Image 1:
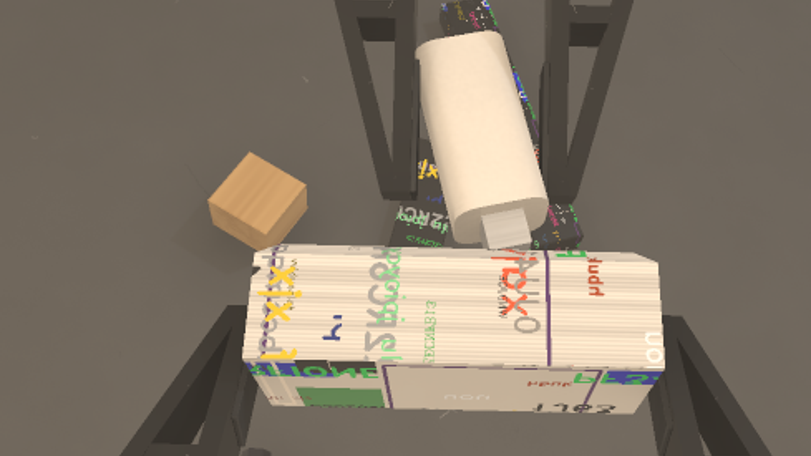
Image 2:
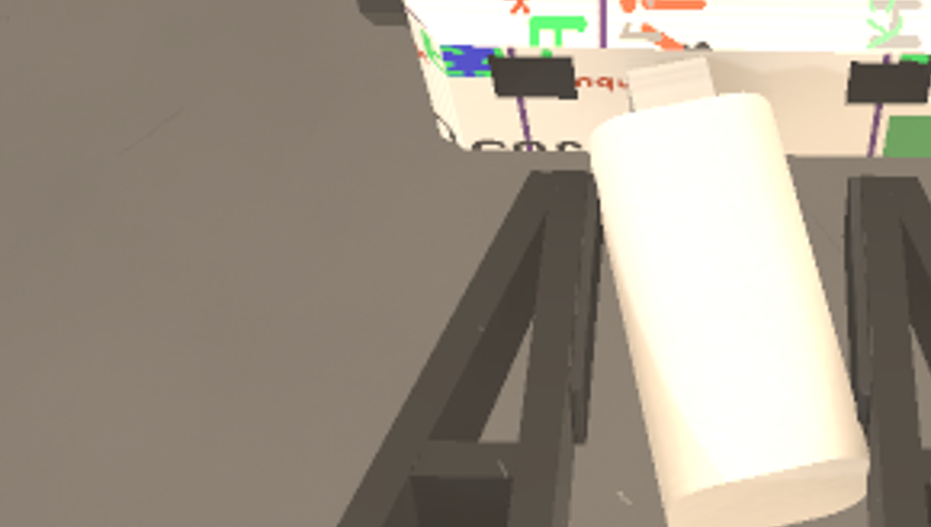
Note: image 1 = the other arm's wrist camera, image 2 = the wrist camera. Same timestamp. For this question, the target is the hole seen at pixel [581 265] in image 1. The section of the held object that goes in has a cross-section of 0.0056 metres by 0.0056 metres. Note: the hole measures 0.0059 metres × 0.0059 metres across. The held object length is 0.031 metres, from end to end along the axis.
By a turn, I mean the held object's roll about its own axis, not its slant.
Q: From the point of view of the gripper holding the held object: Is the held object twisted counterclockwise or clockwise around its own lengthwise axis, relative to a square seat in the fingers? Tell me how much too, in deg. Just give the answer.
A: 0.2 degrees counterclockwise
